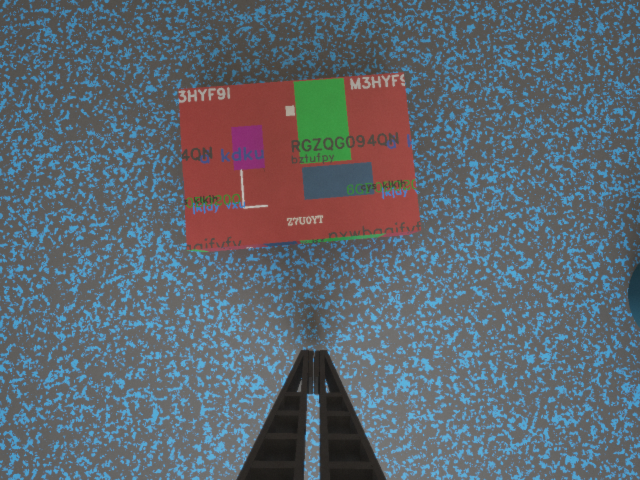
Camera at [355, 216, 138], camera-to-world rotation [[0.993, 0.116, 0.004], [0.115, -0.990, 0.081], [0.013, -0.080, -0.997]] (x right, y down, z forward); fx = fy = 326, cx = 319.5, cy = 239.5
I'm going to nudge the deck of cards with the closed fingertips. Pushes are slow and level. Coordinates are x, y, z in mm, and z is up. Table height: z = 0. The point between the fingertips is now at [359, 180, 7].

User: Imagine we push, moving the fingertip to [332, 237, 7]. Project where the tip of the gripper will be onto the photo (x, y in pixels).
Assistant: [266, 207]

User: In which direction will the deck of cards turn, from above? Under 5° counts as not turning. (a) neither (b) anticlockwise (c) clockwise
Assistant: c
